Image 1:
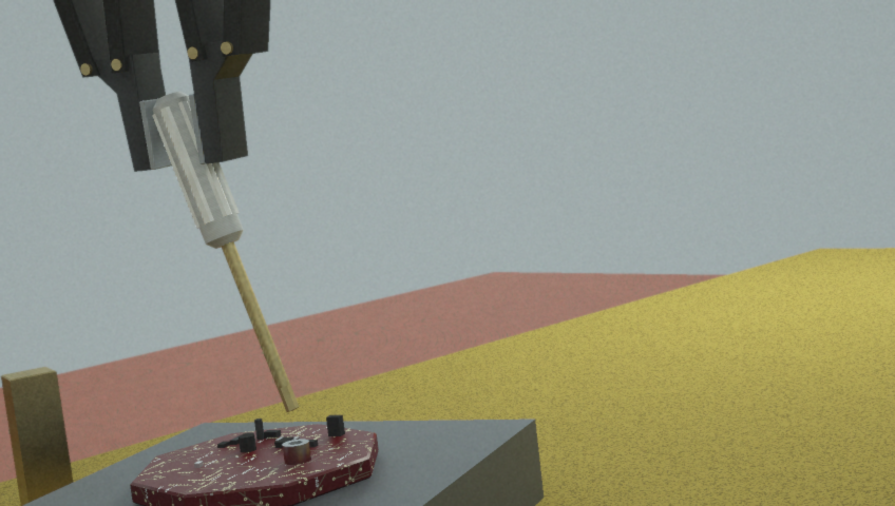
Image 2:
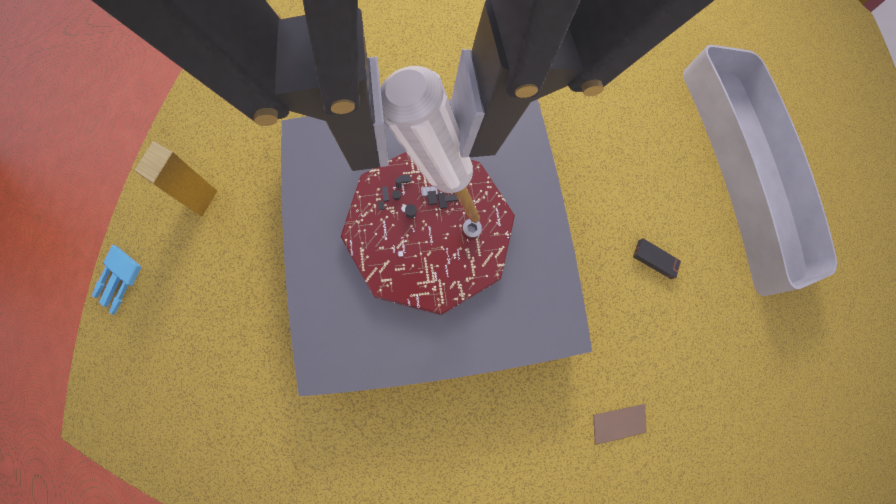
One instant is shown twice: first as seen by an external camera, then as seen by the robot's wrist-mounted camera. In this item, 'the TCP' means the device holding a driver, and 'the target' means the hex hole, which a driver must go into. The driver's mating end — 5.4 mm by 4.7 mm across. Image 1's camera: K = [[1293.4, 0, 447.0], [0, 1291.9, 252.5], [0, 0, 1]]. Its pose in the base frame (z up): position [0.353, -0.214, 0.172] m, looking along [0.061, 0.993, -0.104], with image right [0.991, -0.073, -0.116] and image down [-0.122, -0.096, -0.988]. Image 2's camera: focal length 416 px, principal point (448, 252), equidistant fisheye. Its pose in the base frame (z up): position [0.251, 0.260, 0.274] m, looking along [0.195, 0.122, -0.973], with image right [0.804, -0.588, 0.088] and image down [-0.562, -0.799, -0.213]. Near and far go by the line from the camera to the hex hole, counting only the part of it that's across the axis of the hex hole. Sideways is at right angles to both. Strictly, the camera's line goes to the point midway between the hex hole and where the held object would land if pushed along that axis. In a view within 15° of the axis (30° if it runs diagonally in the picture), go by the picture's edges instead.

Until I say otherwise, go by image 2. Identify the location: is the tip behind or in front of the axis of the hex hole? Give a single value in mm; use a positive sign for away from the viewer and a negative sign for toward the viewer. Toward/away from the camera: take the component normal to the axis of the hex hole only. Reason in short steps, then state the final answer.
Image 2: tip at (475, 218), hex hole at (472, 227)
Image 1: tip at (293, 409), hex hole at (295, 442)
Let g be the gap along the axis, d the offset away from image 2's camera, and s the offset to the right in image 2
s ≈ -0.9 mm
In image 2 it looks 5.0 mm out along the axis: 0.31 g + 0.95 d + 0.01 s = 5.0
In image 1 it looks 12.9 mm out along the axis: 0.97 g + 0.09 d - 0.21 s = 12.9
Solving: g = 13.0 mm, d = 1.0 mm
Answer: 1.0
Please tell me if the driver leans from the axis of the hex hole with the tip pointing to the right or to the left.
Right
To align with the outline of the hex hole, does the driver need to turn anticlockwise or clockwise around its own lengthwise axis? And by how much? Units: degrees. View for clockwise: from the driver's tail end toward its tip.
0 deg
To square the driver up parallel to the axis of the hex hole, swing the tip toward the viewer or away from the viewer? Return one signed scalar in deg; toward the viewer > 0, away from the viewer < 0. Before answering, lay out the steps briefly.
Tip at (475, 218)
50 mm back along its center line: (461, 191)
If it were straight, that would be at (493, 184)
The difference has a component of 19.3 px toward the viewer
At about 2.2 px/mm, that's 19.3 / 2.2 = 8.8 mm
Its tail end leans asin(8.8 / 50) = 10° that way, so its tip points away from the viewer
Answer: 10
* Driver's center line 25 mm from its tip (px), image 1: (269, 351)
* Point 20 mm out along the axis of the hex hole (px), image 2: (477, 217)
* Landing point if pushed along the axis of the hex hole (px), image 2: (471, 225)
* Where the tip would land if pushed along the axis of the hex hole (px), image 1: (297, 441)
